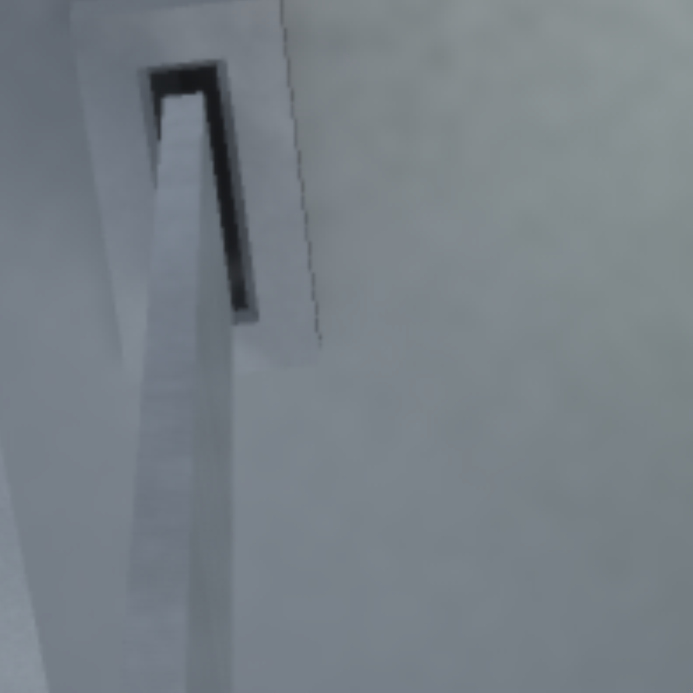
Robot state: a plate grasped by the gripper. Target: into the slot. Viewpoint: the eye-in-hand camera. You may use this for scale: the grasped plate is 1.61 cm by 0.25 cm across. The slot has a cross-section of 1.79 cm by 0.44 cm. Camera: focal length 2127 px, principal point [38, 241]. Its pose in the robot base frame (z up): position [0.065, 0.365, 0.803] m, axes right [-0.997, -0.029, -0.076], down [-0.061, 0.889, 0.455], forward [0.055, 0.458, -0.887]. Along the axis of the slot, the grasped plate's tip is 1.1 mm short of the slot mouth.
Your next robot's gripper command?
It's lined up and straight, so guide it straight in.

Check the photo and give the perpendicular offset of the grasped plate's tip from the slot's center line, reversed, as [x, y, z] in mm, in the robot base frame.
[0.0, -0.1, 0.0]

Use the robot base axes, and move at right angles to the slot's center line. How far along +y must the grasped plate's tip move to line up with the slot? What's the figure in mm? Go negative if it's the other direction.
0

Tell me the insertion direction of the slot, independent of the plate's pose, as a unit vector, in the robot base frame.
[0.00, 0.00, -1.00]

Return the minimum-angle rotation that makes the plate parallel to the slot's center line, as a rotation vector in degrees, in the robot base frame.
[0, 0, 0]
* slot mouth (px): [199, 198]
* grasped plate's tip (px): [199, 207]
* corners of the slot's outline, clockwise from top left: [148, 77], [216, 69], [248, 314], [183, 321]
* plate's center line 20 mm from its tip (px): [194, 361]
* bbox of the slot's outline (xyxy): [148, 69, 248, 321]
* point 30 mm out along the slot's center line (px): [194, 446]
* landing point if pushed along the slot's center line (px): [199, 199]
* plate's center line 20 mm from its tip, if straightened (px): [195, 363]
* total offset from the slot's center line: 0 mm
